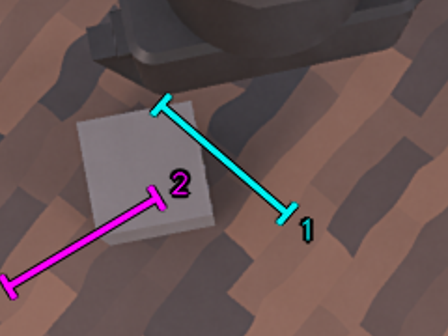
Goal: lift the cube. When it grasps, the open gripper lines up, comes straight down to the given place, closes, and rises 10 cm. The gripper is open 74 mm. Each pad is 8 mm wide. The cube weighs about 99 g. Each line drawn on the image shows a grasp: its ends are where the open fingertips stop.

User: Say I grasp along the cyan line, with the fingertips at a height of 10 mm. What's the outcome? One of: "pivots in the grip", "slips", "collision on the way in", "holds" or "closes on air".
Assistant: slips
